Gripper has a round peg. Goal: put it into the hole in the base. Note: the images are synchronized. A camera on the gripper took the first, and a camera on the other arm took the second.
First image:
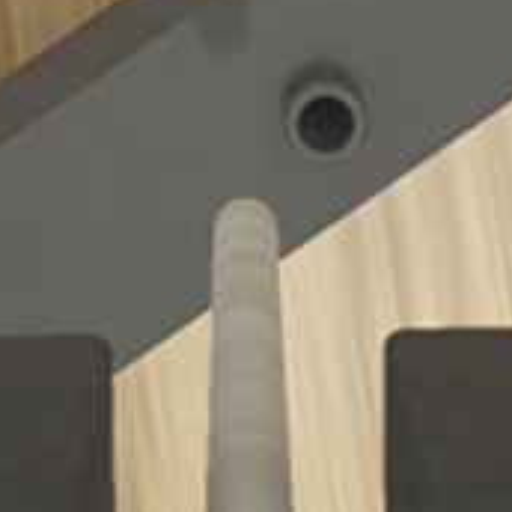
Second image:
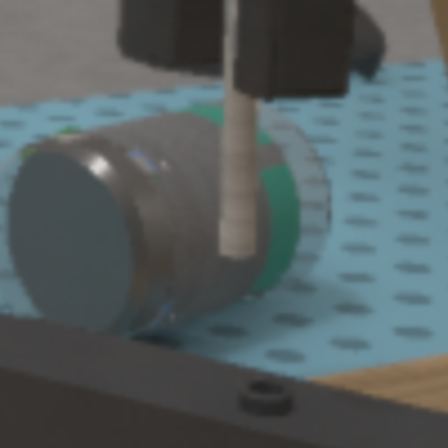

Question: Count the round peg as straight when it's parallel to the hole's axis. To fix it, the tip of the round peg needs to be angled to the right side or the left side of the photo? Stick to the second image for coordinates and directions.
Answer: It needs to be angled to the left side.
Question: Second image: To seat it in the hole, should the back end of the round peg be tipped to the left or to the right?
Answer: right
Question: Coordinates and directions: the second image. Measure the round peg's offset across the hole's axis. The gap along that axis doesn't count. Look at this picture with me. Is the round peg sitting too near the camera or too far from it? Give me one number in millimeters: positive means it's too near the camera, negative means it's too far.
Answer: -5.4 mm
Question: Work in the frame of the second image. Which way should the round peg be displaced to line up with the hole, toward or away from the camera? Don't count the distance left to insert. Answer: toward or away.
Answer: toward
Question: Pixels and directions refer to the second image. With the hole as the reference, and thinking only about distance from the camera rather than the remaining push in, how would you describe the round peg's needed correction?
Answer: Closer to the camera
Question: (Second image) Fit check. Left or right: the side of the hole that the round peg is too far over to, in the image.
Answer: Left
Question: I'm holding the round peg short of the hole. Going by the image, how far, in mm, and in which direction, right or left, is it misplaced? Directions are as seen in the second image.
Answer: 5.0 mm, left
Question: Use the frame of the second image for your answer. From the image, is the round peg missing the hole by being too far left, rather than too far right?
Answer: Yes
